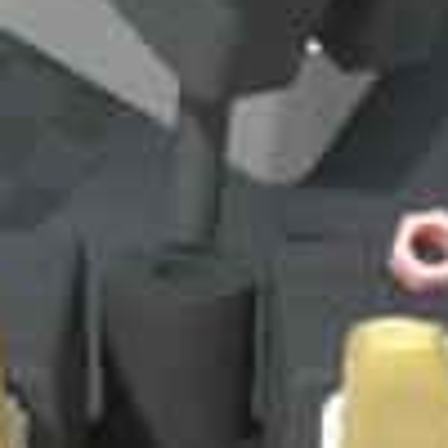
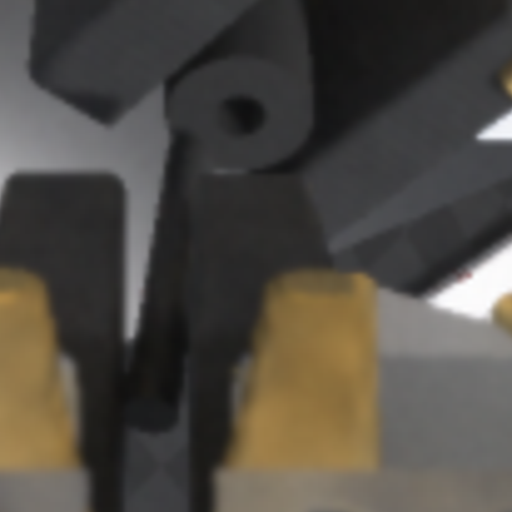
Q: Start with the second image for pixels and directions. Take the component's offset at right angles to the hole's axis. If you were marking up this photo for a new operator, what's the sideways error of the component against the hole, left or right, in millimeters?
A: Left, 4 mm

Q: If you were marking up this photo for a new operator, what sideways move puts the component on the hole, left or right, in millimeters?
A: Right, 4 mm

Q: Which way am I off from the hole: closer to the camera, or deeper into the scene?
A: Deeper into the scene.

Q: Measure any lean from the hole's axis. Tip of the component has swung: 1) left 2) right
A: 2

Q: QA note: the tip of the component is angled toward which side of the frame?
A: Right

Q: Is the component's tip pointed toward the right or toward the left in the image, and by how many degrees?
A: Toward the right, 7°
